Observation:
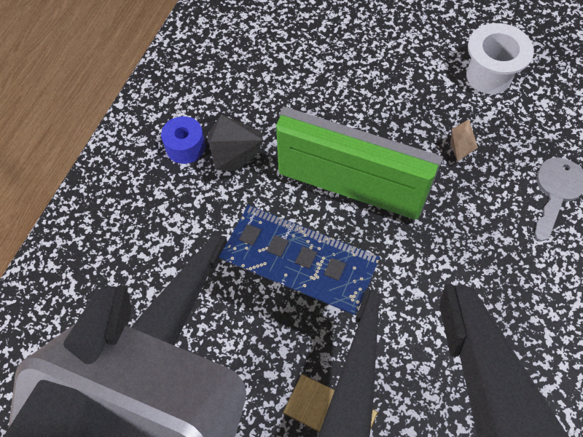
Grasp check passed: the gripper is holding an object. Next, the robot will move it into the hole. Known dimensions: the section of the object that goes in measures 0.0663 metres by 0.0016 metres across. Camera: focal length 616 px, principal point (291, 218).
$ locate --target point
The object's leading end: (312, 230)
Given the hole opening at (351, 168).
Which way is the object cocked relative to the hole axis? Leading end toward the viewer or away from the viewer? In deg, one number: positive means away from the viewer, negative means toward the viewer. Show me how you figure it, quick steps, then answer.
If it were straight, the object would be seen about 66° from end-on
It's seen about 64° from end-on
Its back end leans 66 - 64 = 2° toward the viewer, so its leading end points away from the viewer
So: +2

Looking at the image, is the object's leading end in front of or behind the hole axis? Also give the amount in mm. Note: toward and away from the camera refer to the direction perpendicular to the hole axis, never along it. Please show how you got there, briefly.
Leading end at (312, 230), hole at (351, 168)
Gap along the axis ≈ 44.2 mm
Pushed straight in, it lands at (344, 155)
Its miss has a component of 9.0 px toward the viewer
Scale that way ≈ 1.06 px/mm
Offset = 9.0 / 1.06 = 8.5 mm
So: 8.5 mm in front

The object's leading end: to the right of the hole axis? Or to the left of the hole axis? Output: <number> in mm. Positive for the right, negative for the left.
-5.7
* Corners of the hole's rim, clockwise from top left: (292, 147), (413, 187), (413, 189), (292, 149)
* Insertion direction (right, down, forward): [0.37, -0.83, 0.42]
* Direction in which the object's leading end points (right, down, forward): [0.41, -0.80, 0.44]
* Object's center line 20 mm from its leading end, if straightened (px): (296, 268)
